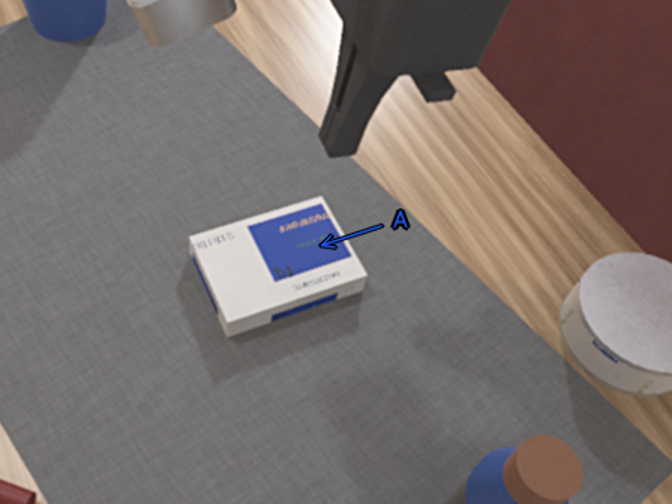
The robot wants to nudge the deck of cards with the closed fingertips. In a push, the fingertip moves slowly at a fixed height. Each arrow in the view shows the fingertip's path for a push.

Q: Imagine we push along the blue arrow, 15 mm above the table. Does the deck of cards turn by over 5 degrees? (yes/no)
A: no
